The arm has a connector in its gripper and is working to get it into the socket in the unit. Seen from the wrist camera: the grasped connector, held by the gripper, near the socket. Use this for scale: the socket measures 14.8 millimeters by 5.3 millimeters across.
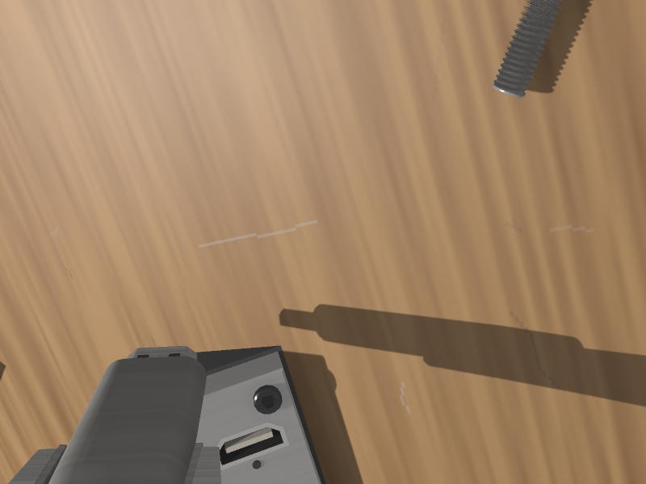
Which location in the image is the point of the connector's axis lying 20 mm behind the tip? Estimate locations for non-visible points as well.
(145, 407)
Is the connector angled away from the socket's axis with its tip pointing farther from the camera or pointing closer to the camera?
closer
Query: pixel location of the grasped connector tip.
(162, 356)
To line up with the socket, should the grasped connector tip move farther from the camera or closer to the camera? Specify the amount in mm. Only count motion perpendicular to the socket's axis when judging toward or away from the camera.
25.2 mm farther
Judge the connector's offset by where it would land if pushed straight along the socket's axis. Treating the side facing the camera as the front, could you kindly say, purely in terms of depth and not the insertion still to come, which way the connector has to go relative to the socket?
Toward the back
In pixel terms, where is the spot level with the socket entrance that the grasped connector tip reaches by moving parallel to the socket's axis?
(164, 346)
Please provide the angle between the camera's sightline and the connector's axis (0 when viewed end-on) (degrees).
27
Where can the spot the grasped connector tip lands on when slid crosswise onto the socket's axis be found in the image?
(251, 457)
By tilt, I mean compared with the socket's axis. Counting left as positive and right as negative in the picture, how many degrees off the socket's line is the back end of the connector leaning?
6°
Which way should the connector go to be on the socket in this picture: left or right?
right
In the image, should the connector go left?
No
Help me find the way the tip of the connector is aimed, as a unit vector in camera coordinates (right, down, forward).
[-0.09, -0.27, 0.96]
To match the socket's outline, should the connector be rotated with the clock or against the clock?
against
